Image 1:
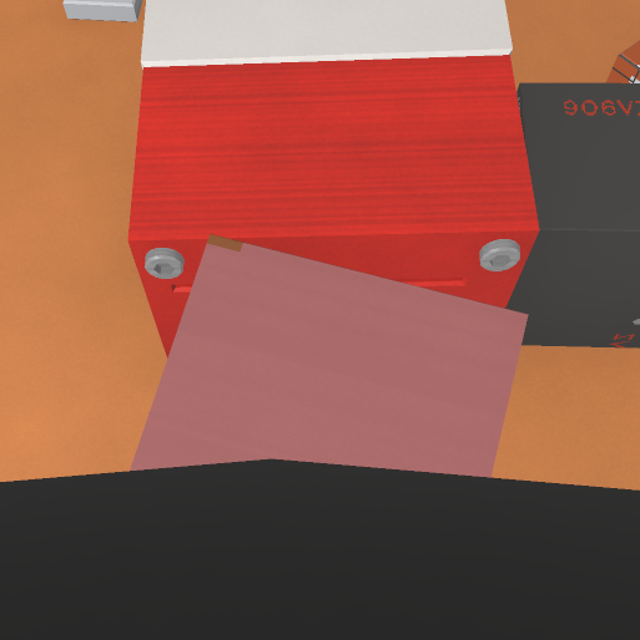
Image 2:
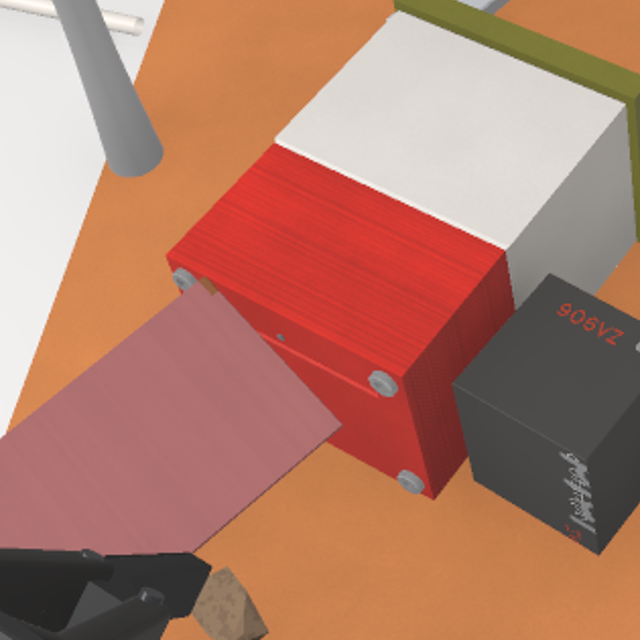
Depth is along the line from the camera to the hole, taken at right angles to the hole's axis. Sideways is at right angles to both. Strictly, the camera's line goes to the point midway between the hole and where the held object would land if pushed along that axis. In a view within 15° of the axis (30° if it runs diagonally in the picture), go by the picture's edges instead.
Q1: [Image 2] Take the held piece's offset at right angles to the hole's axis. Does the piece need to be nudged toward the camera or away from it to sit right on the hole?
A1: Away from it

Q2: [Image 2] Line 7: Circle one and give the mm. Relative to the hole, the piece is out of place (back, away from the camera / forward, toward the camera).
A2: Forward, toward the camera, 17 mm

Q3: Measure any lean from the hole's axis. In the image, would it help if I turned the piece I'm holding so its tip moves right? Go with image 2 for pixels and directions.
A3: No

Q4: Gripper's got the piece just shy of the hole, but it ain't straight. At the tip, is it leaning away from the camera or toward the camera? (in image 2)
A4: Toward

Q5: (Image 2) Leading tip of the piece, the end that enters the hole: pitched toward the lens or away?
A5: Toward the lens
